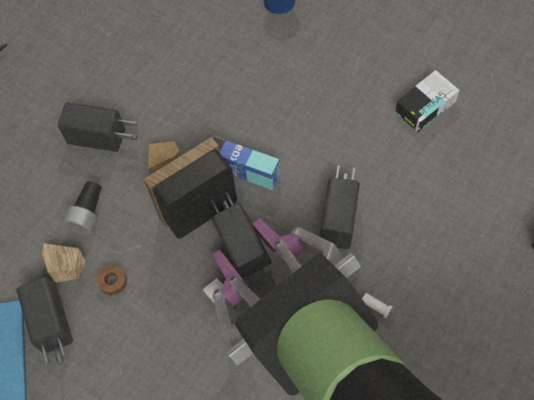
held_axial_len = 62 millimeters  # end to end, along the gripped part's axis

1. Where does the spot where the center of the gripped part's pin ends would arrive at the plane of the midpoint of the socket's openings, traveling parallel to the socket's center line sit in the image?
[220, 197]
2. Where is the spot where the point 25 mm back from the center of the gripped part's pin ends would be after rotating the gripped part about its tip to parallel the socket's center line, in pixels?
[238, 222]
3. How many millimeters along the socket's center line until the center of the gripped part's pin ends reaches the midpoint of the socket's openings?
1.2 mm
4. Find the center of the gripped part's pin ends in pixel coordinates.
[221, 198]
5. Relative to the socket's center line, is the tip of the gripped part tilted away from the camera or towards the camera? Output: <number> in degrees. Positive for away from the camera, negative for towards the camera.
-2
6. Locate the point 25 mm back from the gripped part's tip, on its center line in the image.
[234, 225]
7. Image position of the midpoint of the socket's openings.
[202, 202]
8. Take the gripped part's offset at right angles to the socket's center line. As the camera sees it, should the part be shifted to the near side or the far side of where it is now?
the near side
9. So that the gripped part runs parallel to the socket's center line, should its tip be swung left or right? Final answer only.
left
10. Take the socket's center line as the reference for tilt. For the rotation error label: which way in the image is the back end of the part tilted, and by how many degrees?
Left, 10°
